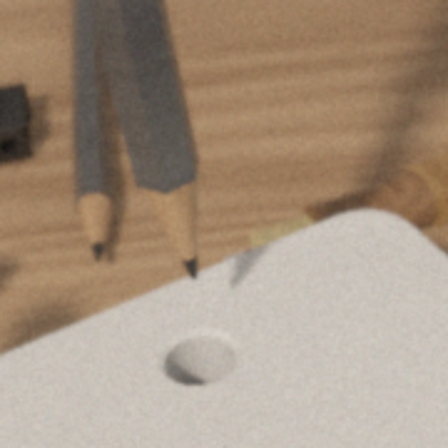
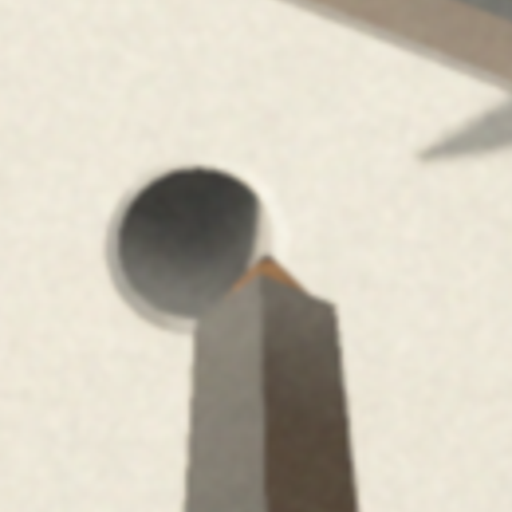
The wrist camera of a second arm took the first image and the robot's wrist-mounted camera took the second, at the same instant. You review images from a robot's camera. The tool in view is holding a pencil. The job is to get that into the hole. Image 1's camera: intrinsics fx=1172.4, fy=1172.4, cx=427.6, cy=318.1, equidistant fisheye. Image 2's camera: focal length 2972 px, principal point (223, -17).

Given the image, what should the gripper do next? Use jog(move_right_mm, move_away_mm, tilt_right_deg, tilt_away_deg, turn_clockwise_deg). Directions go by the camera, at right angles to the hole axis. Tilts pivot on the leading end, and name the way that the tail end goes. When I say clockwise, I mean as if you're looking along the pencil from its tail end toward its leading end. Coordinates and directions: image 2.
jog(-3.4, 0.7, 5, 2, 0)
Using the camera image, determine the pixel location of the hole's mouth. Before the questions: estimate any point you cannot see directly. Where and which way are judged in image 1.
(199, 356)
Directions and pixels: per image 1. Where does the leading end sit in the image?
(194, 277)
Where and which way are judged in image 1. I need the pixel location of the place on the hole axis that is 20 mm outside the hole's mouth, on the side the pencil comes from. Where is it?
(178, 226)
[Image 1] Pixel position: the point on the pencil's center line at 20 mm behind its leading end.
(161, 146)
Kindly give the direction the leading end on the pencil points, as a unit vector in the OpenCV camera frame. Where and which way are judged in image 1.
[0.05, 0.70, 0.72]
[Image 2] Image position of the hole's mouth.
(197, 246)
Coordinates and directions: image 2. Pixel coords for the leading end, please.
(267, 261)
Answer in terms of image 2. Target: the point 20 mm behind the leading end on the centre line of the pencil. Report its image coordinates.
(271, 375)
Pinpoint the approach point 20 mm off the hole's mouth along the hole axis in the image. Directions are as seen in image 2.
(230, 352)
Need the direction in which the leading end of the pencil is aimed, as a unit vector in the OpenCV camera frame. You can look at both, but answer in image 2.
[0.01, -0.17, 0.98]
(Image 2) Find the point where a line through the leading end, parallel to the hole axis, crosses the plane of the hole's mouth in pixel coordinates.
(249, 215)
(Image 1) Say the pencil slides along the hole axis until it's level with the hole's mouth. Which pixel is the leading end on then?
(203, 337)
